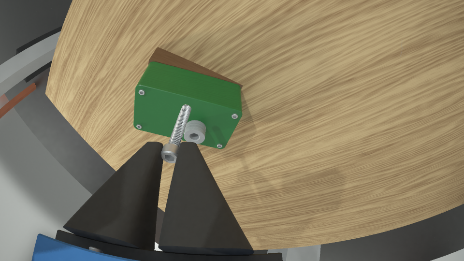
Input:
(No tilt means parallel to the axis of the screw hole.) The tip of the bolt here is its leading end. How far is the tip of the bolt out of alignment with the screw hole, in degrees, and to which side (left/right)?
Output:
5 degrees, right
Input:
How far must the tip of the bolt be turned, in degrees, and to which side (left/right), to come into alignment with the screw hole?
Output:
5 degrees, left
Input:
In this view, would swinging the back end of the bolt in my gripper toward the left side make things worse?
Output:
Yes
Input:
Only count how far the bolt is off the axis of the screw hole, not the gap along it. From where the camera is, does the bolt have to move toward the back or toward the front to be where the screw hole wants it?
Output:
back
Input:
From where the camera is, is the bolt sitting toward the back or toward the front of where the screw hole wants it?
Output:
front
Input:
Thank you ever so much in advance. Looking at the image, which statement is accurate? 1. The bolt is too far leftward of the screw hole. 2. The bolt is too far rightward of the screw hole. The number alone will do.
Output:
1
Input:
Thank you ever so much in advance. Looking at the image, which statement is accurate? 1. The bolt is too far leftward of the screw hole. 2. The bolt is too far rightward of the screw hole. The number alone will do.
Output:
1
